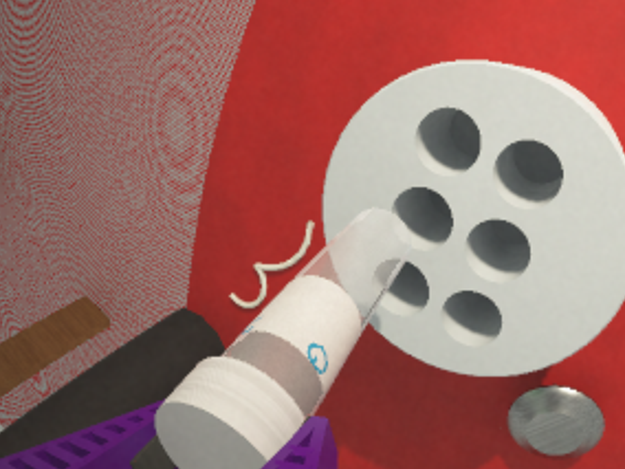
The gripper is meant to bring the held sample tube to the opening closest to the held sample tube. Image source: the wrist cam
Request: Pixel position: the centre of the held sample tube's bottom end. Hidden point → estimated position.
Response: [380, 238]
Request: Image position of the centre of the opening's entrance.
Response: [421, 219]
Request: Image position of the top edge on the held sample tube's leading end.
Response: [377, 210]
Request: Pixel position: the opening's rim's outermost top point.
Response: [419, 186]
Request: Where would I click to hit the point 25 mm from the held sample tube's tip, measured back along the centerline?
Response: [356, 269]
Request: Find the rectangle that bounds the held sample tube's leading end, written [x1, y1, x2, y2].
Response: [353, 210, 408, 266]
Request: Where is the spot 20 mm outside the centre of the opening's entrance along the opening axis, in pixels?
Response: [403, 234]
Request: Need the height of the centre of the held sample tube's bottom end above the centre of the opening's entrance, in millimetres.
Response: 23.9 mm
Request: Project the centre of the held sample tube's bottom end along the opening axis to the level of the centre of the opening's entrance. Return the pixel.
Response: [404, 220]
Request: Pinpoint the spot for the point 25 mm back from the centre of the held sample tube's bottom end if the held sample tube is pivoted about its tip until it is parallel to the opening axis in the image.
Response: [349, 263]
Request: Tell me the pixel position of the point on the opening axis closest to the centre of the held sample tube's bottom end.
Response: [399, 237]
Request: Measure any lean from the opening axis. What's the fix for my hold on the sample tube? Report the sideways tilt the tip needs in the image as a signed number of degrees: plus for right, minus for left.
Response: 5.0°
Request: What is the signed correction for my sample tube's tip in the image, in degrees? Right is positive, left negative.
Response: 5.0°
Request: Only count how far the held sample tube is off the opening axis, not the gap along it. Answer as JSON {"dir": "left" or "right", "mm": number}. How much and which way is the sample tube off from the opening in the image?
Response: {"dir": "left", "mm": 7.3}
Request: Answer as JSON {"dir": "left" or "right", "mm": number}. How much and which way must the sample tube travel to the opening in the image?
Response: {"dir": "right", "mm": 7.3}
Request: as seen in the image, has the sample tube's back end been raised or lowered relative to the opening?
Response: it's been lowered.
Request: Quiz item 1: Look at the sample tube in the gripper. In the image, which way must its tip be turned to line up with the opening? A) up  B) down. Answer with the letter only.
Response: B
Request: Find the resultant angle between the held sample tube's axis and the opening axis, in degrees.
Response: 6.7 degrees
